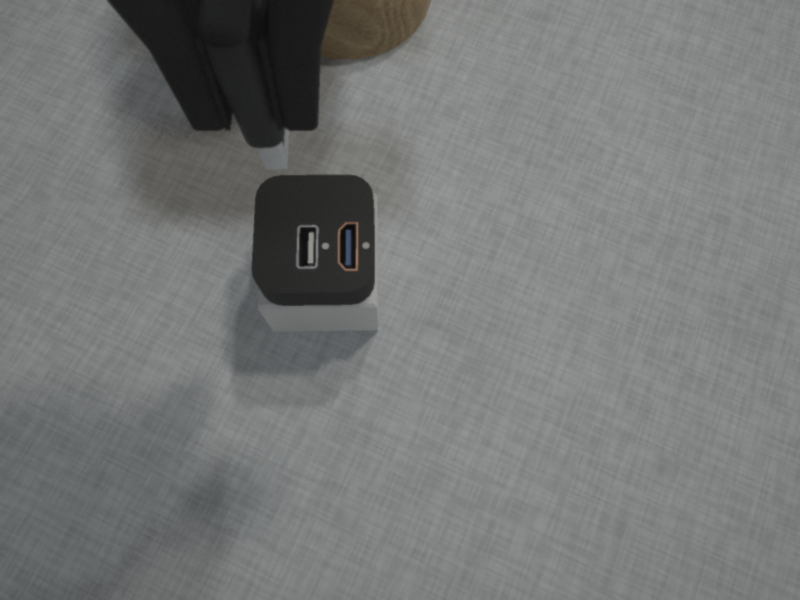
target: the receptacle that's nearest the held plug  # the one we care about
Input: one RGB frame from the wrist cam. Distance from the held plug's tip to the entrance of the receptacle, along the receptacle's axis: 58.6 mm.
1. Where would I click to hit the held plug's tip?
[278, 144]
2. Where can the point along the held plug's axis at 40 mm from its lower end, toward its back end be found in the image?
[228, 7]
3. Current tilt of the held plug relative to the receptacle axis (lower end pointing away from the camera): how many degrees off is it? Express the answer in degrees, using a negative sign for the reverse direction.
0
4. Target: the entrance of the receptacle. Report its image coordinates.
[307, 246]
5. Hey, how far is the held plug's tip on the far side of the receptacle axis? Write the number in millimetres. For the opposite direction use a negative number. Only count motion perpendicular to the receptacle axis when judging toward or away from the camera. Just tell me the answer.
-0.4
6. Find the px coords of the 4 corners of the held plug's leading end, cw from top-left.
[268, 119], [289, 119], [287, 169], [266, 170]
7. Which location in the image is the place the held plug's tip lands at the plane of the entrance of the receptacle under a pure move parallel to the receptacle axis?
[310, 247]
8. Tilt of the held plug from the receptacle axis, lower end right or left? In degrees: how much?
Right, 1 degree
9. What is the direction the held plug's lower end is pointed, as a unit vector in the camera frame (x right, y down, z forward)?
[0.01, 0.29, 0.96]
